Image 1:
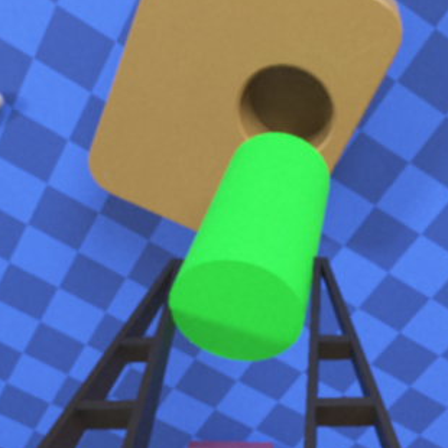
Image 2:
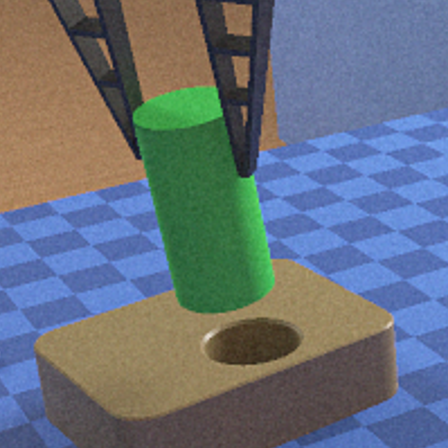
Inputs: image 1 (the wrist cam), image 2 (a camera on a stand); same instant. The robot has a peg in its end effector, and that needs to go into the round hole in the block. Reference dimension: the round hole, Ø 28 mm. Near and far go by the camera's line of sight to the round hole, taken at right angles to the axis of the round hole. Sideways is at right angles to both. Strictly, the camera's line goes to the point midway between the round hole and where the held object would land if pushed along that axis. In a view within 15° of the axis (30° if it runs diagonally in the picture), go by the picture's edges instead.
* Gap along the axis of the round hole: 21.8 mm
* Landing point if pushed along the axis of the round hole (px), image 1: (289, 149)
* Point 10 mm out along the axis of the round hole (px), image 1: (281, 126)
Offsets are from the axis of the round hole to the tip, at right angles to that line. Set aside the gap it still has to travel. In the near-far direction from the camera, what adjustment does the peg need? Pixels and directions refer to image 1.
Move it nearer the camera.
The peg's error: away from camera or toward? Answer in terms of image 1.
Away from the camera.
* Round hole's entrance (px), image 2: (252, 340)
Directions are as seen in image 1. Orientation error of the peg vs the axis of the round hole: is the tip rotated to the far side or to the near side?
Near side
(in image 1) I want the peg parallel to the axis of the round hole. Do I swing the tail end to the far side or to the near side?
Near side
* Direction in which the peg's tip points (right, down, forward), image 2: [0.14, 0.86, 0.49]
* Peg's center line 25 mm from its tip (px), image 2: (207, 207)
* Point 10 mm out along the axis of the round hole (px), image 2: (248, 309)
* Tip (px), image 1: (279, 178)
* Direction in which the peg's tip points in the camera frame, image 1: [0.07, -0.57, 0.82]
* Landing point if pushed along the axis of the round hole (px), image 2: (234, 357)
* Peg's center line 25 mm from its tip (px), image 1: (262, 231)
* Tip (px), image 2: (225, 287)
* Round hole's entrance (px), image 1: (285, 114)
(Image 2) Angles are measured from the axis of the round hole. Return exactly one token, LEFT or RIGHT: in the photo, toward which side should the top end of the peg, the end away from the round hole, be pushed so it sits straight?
RIGHT
